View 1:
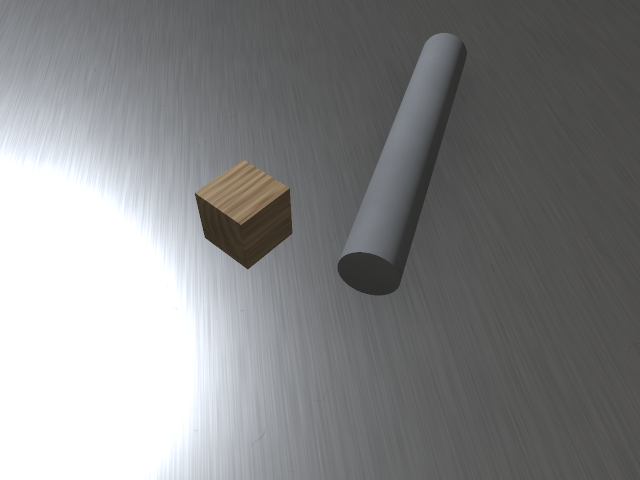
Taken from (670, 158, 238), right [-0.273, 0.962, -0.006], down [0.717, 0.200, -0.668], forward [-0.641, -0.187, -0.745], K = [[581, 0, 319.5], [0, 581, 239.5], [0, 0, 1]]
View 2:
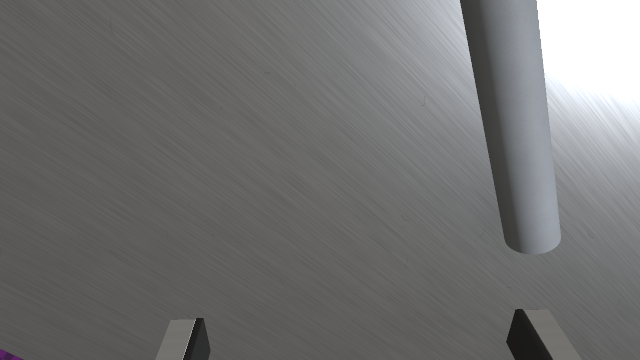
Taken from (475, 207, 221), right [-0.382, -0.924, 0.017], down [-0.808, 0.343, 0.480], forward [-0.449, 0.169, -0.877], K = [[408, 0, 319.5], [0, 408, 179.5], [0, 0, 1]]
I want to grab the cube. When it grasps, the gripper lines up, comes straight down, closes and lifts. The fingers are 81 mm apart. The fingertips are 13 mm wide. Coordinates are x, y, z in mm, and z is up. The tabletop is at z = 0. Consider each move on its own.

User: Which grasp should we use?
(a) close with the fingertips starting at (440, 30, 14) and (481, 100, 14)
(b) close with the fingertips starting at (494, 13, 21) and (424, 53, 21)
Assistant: (a)

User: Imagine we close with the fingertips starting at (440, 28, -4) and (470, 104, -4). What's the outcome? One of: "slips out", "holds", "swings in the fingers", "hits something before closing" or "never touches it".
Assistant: hits something before closing

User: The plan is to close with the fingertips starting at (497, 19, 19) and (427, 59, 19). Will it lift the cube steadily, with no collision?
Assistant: No
